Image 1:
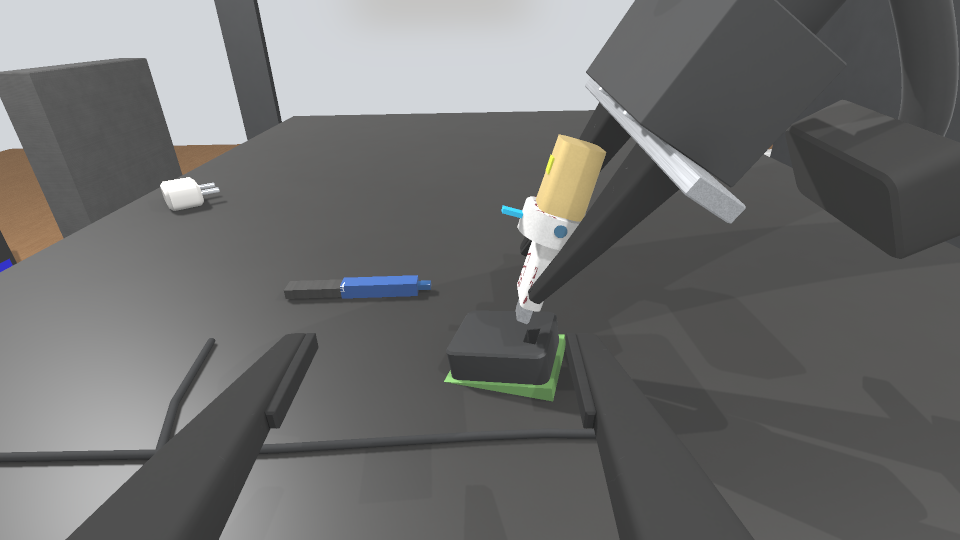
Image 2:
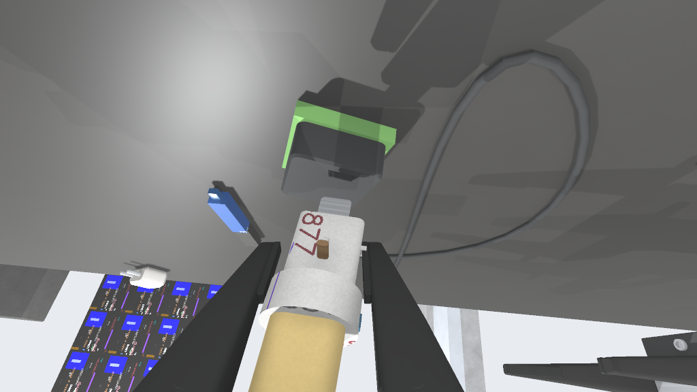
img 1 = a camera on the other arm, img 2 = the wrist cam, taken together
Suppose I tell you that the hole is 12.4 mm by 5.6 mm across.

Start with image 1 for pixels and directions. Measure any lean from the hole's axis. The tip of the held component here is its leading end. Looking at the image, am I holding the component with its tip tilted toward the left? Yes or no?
Yes
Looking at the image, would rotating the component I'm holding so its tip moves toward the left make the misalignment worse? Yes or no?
Yes
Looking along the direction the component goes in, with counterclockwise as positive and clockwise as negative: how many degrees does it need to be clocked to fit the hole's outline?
-17°
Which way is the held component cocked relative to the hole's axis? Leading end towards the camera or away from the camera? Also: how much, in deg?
1° towards
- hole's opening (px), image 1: x=531, y=335
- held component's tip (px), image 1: x=521, y=317
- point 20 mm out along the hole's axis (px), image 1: x=526, y=296
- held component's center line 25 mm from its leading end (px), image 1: x=538, y=267
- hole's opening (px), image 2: x=342, y=176
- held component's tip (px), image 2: x=336, y=202
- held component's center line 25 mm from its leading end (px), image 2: x=325, y=253
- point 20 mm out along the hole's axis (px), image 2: x=334, y=224
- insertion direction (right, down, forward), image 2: [0.13, -0.93, 0.35]
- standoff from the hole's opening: 10 mm
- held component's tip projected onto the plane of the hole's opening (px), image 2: x=340, y=179
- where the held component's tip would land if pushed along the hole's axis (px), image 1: x=523, y=335
